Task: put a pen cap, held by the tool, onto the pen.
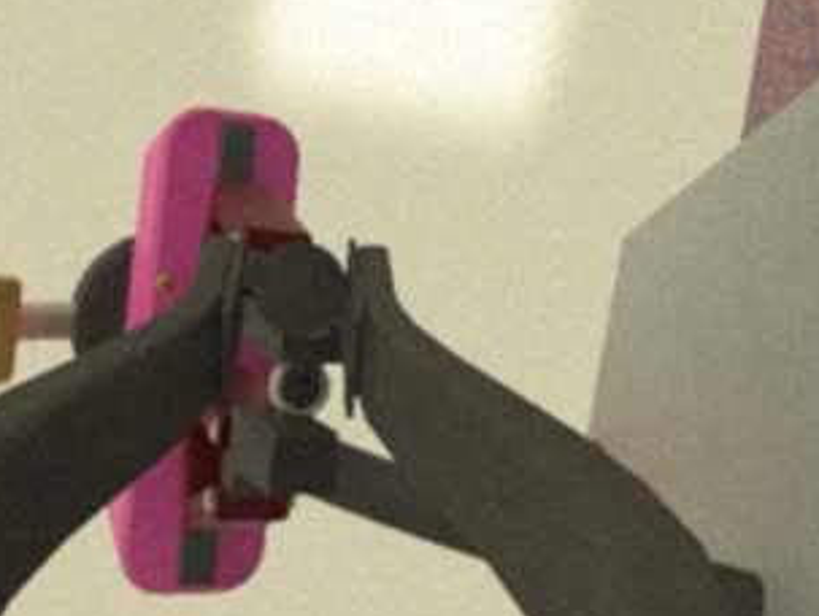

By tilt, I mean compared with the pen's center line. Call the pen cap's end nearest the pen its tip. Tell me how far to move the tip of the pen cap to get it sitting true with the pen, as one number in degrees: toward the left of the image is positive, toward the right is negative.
2°

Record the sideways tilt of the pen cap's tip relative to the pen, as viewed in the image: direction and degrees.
Right, 2°

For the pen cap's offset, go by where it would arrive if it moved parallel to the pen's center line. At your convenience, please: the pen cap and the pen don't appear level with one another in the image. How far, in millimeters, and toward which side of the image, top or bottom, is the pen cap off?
Toward the top, 15.5 mm
